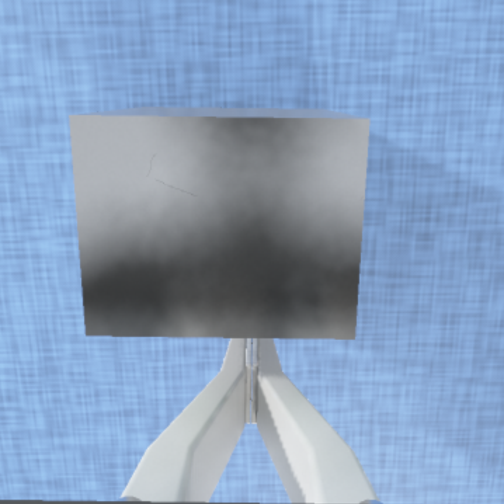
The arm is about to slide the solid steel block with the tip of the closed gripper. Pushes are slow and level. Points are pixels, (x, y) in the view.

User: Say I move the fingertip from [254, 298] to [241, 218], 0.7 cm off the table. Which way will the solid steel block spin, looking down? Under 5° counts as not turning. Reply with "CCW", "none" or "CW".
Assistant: none
